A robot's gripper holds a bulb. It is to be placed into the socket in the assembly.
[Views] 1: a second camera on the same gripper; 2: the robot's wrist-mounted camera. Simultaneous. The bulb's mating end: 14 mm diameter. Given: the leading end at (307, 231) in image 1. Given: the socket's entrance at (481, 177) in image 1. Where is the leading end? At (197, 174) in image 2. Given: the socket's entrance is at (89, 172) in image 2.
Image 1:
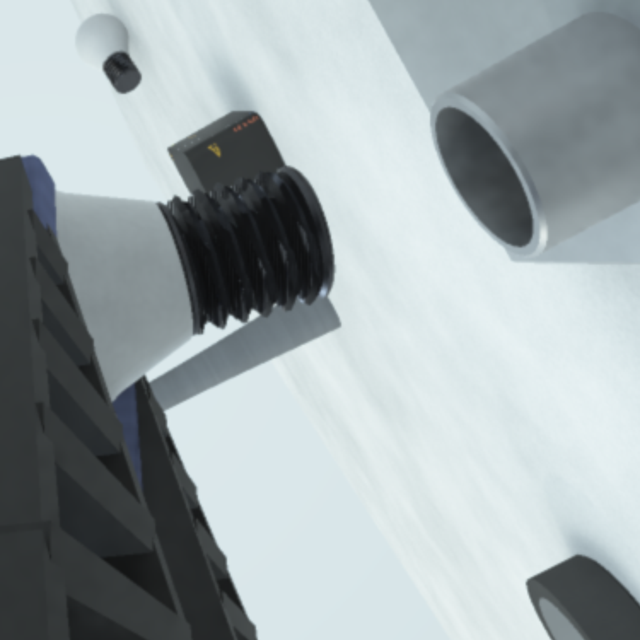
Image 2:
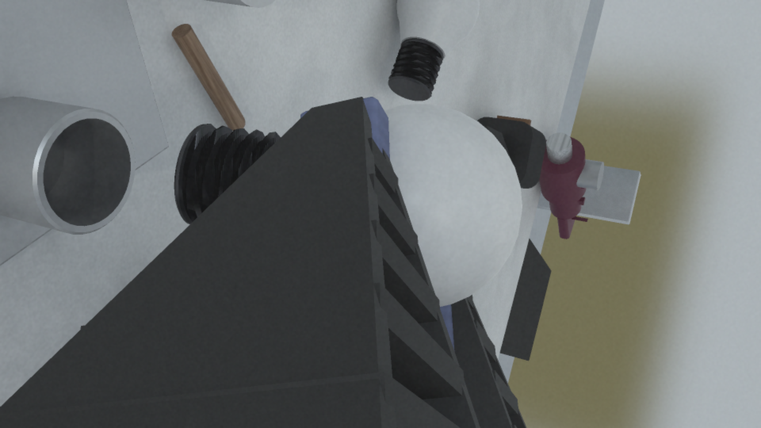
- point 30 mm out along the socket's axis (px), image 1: (202, 329)
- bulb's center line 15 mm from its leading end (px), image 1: (159, 273)
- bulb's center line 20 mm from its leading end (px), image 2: (342, 195)
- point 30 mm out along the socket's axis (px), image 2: (267, 211)
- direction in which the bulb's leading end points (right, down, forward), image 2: [-0.97, -0.14, 0.18]
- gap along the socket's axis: 16.5 mm
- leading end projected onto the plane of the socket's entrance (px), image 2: (105, 156)
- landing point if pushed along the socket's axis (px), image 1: (461, 147)

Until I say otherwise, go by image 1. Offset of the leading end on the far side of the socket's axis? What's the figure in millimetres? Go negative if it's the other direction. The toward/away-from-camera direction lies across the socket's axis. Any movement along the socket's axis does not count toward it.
+0.5

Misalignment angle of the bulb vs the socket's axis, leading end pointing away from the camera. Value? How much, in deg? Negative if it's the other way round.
+8

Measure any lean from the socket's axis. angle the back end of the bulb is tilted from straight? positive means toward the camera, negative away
+8°

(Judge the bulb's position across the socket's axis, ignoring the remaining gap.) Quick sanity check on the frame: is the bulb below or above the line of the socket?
Above

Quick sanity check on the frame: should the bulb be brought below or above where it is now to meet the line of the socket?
Below
